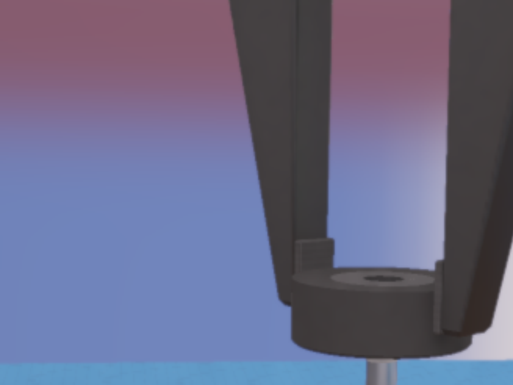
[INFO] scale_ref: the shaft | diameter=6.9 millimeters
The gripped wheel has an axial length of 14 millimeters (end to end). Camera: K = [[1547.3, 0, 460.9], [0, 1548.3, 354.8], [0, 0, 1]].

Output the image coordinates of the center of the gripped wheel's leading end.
x=381, y=343

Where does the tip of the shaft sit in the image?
x=381, y=359

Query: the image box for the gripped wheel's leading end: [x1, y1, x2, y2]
[290, 327, 471, 360]

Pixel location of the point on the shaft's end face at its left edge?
x=366, y=359

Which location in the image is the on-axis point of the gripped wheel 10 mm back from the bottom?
x=383, y=297

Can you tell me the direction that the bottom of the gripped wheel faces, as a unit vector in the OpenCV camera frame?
[-0.03, 0.98, 0.18]

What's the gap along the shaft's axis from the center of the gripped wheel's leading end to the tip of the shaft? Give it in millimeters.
3.8 mm

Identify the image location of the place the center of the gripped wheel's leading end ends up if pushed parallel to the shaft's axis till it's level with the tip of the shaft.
x=381, y=359
